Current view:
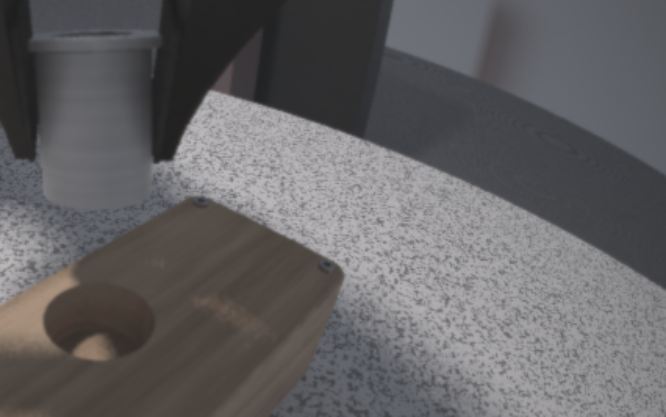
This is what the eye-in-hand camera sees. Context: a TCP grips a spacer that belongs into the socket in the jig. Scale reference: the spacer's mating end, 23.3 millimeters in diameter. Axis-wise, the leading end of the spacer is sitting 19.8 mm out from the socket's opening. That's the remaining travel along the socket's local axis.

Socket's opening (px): [99, 318]
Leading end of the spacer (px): [97, 189]
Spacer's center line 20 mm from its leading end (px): [94, 98]
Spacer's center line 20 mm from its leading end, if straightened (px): [99, 102]
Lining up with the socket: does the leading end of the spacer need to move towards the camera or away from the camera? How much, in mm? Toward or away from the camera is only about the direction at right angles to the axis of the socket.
19 mm towards
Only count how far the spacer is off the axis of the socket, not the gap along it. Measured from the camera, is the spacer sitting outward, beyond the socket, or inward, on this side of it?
Outward
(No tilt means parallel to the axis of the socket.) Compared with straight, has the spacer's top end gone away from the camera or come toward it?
Away
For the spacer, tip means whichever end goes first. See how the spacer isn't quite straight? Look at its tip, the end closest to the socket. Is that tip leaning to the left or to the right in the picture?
Right
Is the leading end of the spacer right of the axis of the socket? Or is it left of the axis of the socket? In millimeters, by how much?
1 mm left
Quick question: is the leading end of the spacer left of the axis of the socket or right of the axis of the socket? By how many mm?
1 mm left
